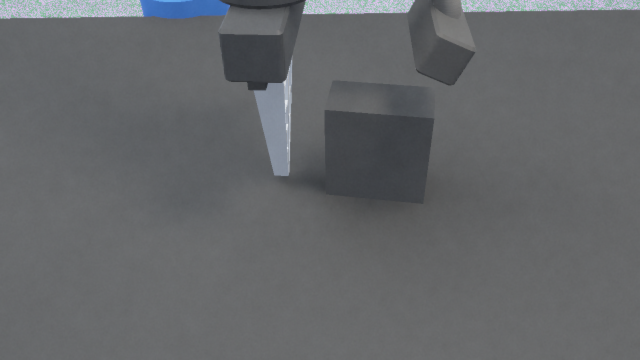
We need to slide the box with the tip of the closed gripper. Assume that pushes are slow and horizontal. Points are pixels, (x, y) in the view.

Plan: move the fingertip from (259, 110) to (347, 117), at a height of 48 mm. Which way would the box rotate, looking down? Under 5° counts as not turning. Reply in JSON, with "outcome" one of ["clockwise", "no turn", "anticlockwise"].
{"outcome": "no turn"}
